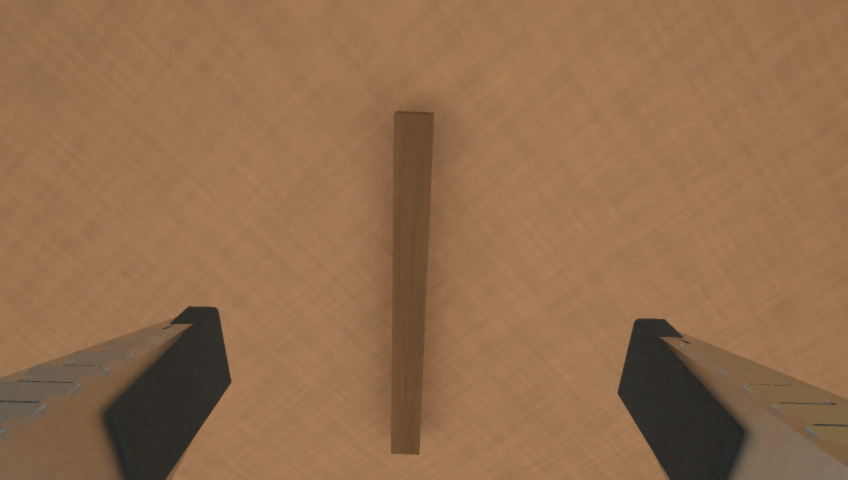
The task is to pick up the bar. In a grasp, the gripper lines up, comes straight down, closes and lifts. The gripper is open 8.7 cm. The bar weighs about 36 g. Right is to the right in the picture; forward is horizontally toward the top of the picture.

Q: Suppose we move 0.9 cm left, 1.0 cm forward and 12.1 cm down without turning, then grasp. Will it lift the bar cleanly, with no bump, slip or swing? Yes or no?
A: Yes
